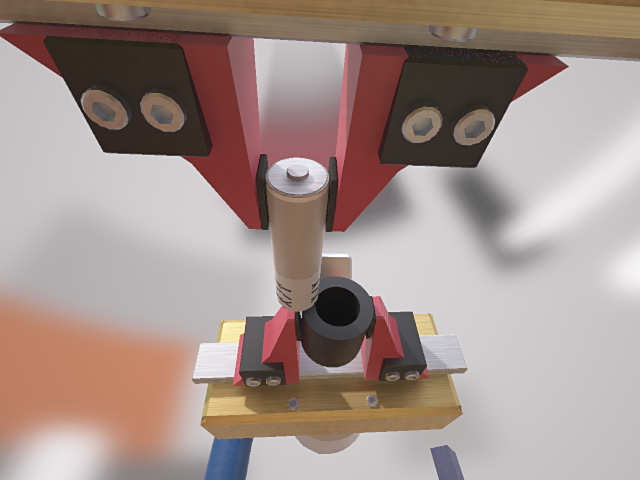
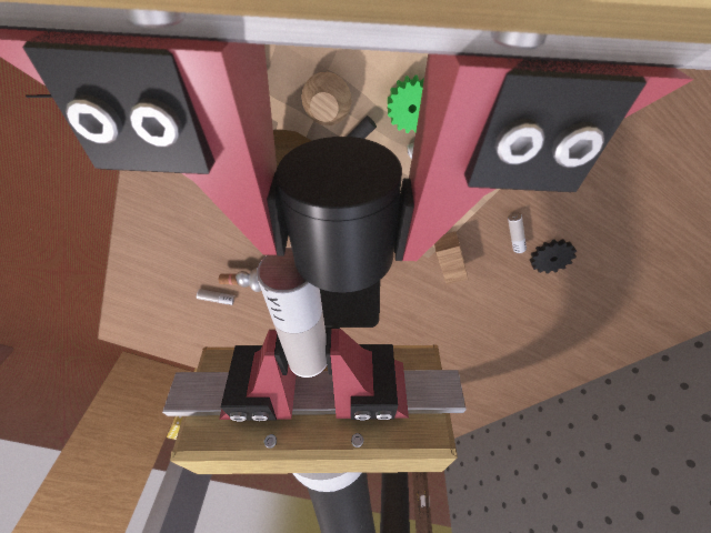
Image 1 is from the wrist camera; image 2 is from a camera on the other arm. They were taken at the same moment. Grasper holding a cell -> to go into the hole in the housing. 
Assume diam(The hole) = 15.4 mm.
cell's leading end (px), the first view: (297, 293)
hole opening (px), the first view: (337, 305)
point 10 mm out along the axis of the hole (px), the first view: (341, 289)
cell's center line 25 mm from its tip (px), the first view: (297, 247)
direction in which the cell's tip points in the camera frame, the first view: [-0.06, 0.65, 0.76]
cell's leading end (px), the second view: (286, 268)
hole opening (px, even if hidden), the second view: (343, 252)
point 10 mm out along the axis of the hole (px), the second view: (345, 278)
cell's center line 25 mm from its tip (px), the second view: (299, 321)
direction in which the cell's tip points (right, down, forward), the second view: [0.00, -0.64, -0.77]
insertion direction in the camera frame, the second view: [-0.01, -0.66, -0.75]
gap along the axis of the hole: 0.8 mm
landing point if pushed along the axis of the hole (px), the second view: (285, 265)
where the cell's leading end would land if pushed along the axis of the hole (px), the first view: (297, 294)
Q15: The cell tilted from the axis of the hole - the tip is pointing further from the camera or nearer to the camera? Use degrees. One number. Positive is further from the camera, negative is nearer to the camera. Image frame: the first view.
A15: +1.5
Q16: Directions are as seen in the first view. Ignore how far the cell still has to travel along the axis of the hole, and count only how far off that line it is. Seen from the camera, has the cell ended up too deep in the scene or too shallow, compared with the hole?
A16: Too deep
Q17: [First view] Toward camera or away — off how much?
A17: 2.5 mm away from the camera.
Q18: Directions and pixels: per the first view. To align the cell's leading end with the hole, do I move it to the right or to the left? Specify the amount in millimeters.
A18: 14.2 mm right
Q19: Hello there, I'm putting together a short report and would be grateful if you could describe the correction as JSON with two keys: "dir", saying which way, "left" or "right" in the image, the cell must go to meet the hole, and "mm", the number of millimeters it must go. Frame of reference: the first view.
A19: {"dir": "right", "mm": 14.2}
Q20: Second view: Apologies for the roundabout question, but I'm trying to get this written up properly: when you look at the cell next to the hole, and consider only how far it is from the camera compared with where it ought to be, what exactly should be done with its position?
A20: Move it farther from the camera
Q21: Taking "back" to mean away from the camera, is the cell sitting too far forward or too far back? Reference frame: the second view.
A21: too far forward
